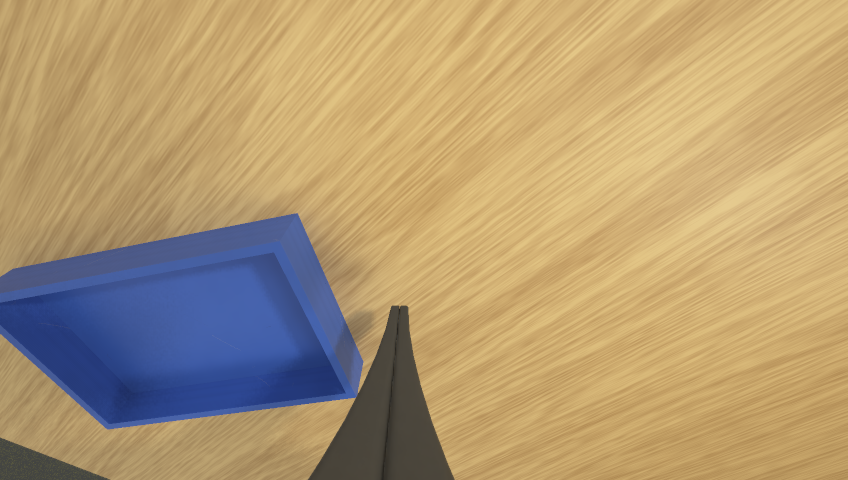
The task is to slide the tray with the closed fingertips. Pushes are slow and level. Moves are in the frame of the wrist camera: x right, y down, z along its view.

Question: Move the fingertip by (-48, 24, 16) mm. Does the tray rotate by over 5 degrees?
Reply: Yes

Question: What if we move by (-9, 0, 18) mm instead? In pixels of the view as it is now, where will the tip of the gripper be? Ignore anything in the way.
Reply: (383, 306)
